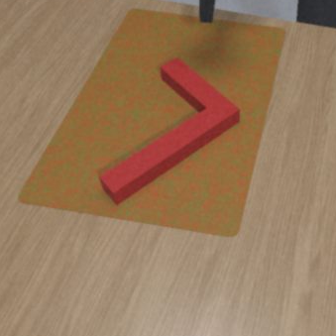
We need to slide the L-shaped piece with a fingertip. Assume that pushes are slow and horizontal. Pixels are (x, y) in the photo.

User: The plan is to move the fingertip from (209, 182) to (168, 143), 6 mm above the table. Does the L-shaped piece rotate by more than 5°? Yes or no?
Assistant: Yes
